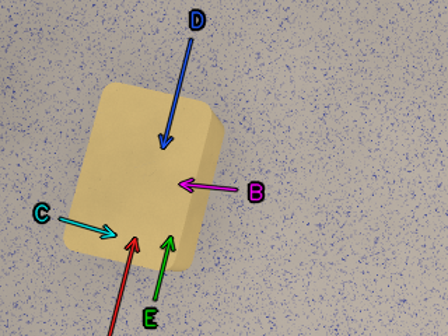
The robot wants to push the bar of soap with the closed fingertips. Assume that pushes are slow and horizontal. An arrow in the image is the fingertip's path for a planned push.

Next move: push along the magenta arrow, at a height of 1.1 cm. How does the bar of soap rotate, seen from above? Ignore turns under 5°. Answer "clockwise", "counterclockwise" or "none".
none
